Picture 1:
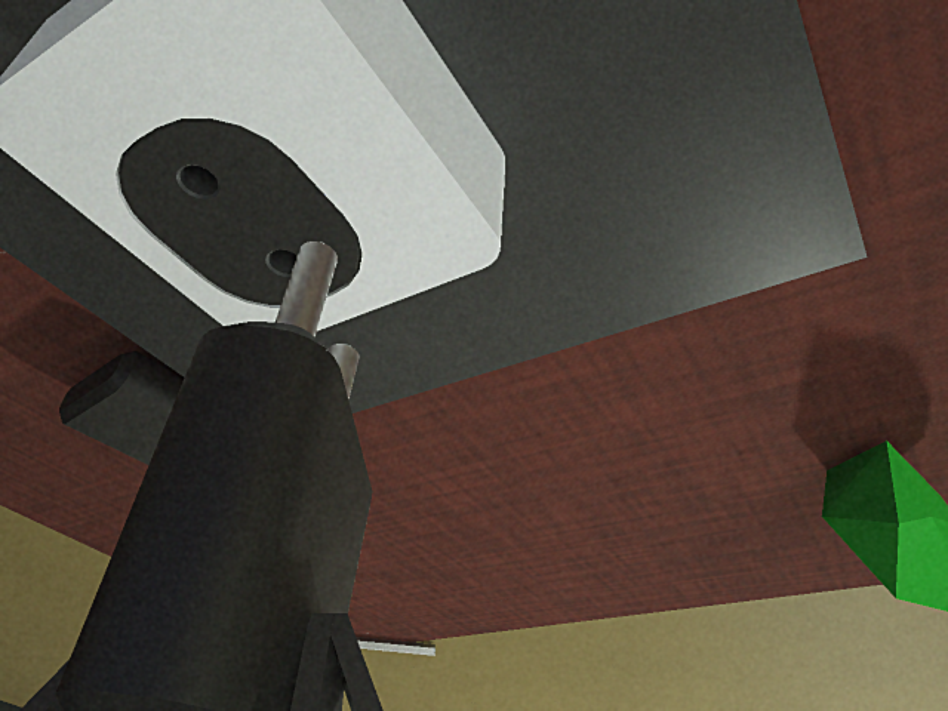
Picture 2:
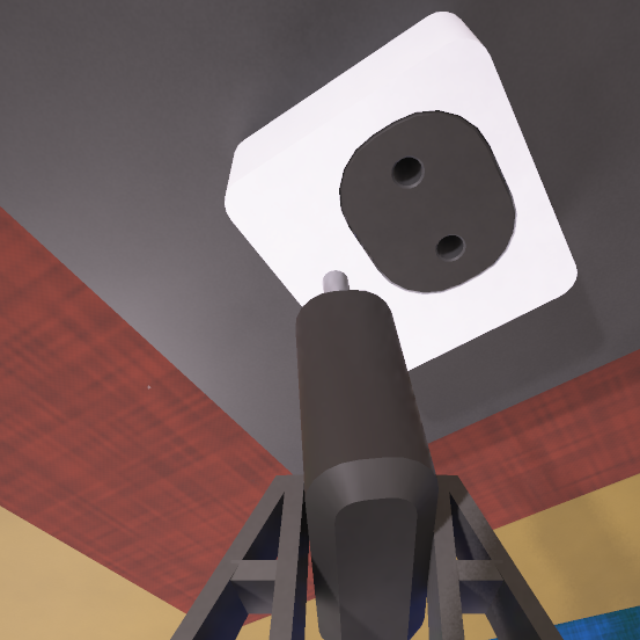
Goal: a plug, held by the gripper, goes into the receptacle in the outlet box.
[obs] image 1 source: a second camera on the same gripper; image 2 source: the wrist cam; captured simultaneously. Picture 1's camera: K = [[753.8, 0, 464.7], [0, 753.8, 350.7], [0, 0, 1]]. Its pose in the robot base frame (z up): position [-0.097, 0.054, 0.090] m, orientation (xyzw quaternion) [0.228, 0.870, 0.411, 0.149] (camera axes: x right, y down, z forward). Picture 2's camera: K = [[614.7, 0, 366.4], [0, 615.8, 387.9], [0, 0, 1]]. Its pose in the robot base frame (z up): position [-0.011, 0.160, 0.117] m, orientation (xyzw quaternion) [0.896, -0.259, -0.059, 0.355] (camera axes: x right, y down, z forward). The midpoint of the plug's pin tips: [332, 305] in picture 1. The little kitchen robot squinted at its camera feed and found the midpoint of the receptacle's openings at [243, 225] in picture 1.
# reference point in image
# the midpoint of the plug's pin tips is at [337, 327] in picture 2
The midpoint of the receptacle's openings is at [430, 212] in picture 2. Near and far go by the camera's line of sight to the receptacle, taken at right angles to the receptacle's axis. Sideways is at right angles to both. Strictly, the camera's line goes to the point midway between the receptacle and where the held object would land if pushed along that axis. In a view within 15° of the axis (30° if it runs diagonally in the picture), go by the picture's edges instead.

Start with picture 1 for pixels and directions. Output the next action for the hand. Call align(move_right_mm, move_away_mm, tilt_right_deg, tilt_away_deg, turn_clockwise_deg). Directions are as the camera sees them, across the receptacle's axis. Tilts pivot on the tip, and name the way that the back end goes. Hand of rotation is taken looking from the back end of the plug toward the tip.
align(-14.6, 16.5, 2, -2, -30)
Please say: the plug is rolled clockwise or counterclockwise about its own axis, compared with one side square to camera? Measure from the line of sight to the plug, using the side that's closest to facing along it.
Counterclockwise
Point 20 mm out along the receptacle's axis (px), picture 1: [207, 322]
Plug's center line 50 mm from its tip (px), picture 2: [372, 571]
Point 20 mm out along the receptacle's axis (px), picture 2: [448, 264]
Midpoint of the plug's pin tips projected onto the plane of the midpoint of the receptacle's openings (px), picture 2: [332, 258]
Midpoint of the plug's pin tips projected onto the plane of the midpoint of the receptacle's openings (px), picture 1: [362, 181]
